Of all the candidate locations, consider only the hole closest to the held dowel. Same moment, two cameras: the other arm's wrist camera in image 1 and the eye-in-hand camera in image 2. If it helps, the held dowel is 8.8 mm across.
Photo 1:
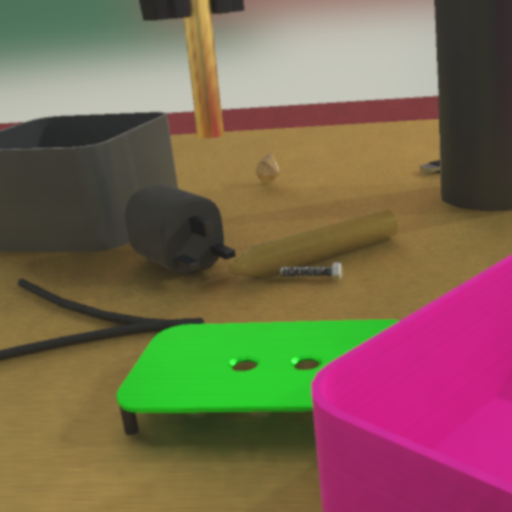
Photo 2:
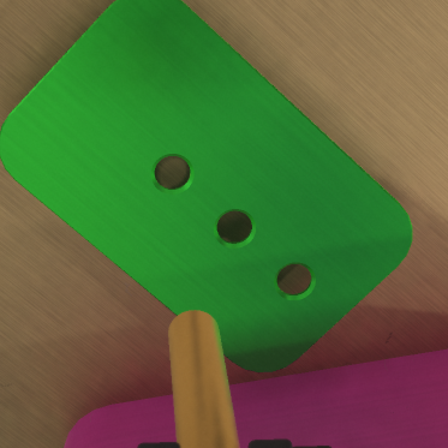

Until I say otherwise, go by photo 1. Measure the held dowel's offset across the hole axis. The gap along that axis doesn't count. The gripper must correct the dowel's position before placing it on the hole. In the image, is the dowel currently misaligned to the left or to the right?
To the left

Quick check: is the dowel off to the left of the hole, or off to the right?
It's off to the left.

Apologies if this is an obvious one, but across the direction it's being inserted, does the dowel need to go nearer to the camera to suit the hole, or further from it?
nearer

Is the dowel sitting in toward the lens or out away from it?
out

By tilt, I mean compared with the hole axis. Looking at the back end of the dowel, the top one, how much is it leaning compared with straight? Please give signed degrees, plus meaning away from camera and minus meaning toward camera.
-2°

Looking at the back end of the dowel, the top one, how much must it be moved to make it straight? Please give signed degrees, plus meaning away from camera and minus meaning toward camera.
+2°
